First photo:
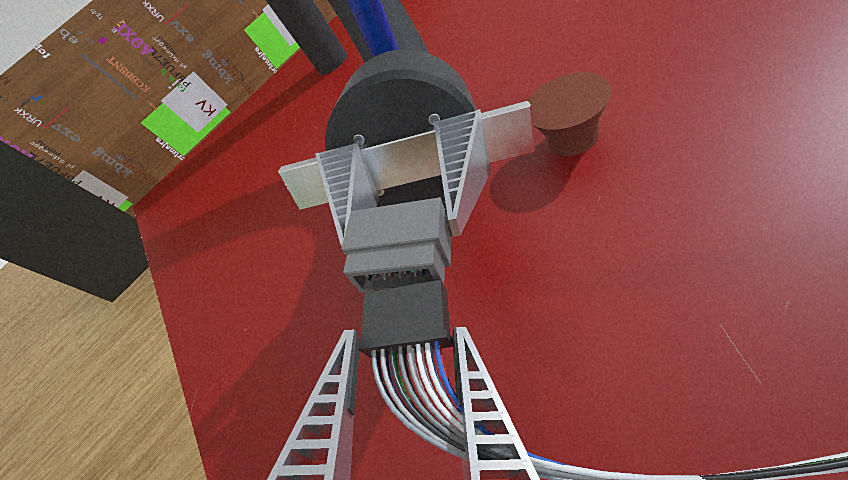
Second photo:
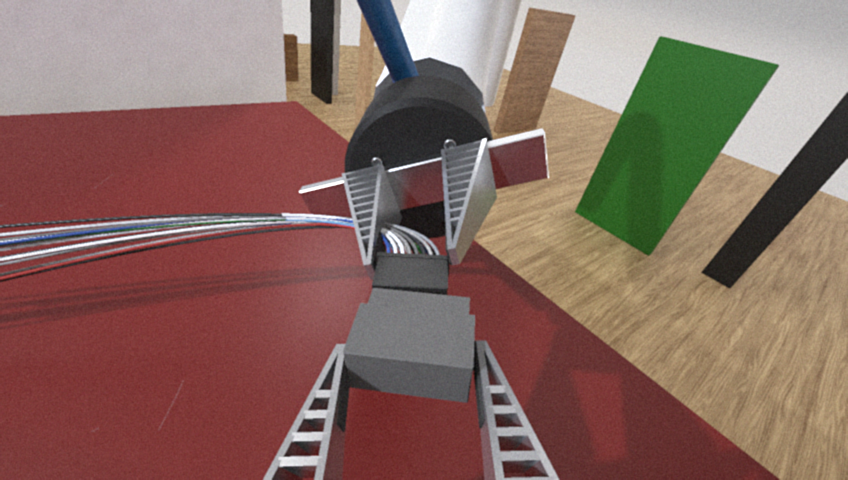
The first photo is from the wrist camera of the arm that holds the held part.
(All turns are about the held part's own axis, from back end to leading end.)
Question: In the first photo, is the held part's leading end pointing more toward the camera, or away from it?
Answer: away
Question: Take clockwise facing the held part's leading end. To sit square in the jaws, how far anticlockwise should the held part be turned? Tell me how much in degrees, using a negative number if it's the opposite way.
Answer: +17
